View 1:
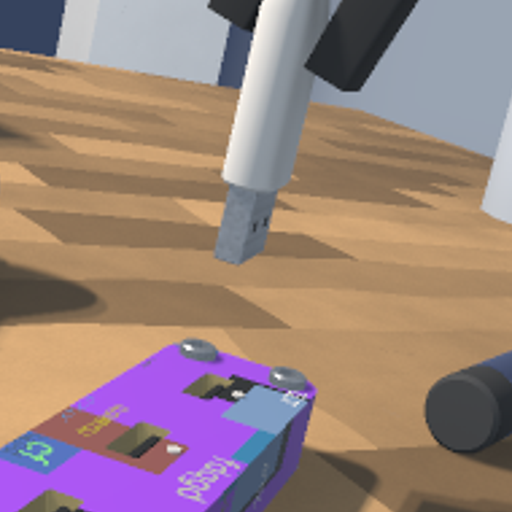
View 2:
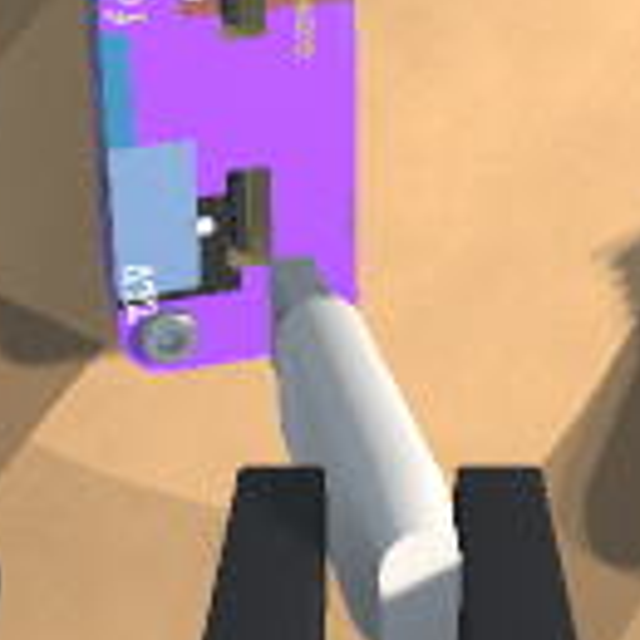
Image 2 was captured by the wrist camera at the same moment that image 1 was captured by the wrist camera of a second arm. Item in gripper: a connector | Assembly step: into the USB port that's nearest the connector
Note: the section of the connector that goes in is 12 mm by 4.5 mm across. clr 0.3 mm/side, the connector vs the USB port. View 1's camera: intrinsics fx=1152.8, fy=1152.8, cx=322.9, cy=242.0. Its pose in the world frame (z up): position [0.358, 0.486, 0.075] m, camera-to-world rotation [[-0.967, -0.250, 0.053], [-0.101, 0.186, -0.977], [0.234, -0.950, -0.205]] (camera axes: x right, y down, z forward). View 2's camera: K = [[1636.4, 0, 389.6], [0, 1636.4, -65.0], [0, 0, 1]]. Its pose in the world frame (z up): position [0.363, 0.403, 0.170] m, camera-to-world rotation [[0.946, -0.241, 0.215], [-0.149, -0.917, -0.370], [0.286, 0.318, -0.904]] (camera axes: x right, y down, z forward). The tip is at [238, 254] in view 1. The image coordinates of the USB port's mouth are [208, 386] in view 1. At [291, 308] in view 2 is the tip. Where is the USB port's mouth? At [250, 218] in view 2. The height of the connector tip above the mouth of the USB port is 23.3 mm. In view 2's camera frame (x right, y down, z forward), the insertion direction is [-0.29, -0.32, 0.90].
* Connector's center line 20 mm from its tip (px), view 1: [267, 132]
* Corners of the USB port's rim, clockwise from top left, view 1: [180, 391], [207, 371], [234, 380], [209, 401]
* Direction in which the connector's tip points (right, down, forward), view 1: [-0.24, 0.94, 0.25]
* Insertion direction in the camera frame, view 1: [-0.23, 0.95, 0.21]
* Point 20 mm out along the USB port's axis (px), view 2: [291, 311]
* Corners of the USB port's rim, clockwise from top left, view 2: [226, 171], [270, 165], [273, 263], [230, 270]
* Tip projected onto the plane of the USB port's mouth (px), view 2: [243, 199]
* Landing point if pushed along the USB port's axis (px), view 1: [207, 391]
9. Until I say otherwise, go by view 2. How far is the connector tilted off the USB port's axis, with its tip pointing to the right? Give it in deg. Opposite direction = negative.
0
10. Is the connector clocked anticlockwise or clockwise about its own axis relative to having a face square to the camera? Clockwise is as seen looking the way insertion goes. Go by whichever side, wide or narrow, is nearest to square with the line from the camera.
Clockwise
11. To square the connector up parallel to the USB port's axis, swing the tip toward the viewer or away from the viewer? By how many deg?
2 deg toward
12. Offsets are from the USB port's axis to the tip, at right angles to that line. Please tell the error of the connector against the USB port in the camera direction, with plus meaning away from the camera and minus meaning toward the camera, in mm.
-2.6 mm
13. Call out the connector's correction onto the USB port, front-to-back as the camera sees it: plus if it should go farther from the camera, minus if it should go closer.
+2.6 mm
